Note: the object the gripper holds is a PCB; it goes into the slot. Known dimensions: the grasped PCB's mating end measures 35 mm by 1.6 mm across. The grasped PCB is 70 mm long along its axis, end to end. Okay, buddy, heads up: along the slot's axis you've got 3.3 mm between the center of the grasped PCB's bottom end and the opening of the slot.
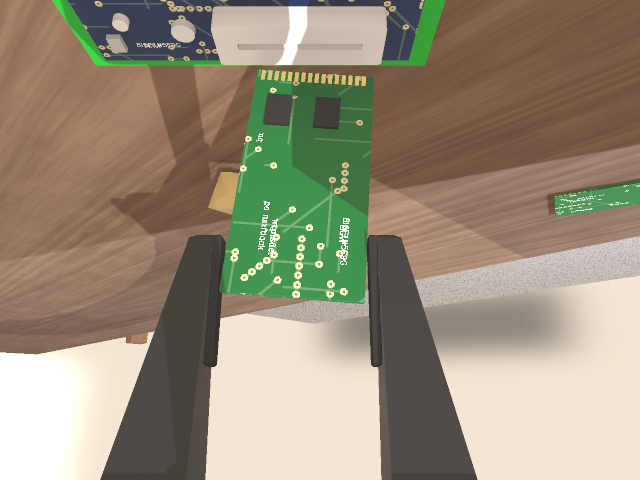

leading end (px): [315, 74]
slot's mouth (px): [300, 46]
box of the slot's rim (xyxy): [237, 43, 362, 49]
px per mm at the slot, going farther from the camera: 2.5
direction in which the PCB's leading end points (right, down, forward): [0.08, -0.91, 0.40]
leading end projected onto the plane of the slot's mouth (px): [315, 65]
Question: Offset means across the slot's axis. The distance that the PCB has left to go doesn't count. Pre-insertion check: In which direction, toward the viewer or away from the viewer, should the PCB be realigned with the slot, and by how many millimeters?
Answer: Toward the viewer, 8 mm
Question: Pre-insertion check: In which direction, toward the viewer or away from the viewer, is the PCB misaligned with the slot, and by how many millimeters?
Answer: Away from the viewer, 8 mm
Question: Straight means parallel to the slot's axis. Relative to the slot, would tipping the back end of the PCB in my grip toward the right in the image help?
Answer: Yes
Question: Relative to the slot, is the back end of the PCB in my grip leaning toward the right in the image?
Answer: No
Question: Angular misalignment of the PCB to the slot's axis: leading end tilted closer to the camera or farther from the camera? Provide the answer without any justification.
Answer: farther
